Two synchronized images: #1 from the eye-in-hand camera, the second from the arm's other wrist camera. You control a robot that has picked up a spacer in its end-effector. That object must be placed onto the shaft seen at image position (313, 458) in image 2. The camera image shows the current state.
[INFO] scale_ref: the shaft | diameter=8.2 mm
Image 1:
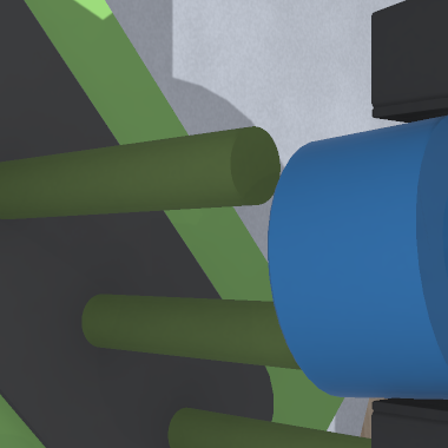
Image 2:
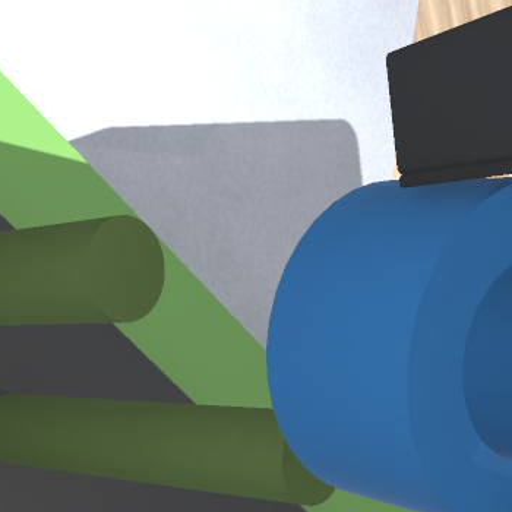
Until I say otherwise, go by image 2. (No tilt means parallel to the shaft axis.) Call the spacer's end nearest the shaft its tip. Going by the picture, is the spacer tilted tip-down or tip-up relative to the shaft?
tip-up

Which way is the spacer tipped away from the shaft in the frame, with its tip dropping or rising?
rising

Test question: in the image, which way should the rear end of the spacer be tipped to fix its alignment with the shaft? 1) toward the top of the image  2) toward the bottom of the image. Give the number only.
1

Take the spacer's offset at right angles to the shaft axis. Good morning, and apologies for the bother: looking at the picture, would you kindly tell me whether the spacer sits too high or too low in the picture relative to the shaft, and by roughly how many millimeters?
Too high, by 10.1 mm

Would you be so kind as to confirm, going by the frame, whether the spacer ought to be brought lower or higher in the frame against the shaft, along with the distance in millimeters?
Lower, 10.1 mm

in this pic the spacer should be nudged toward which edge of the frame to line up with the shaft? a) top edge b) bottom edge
b

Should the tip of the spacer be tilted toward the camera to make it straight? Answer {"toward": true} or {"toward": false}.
{"toward": true}

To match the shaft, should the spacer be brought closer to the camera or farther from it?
Farther

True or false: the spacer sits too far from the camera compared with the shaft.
False
